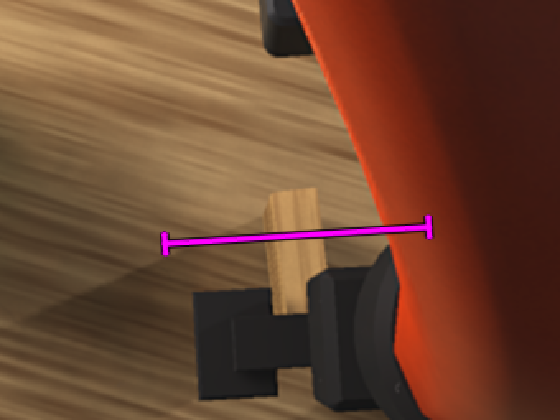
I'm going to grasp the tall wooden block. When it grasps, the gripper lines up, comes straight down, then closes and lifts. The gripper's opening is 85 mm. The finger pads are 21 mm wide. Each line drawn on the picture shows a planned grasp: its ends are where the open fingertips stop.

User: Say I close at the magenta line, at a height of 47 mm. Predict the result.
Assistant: It's held firmly, and lifts cleanly.
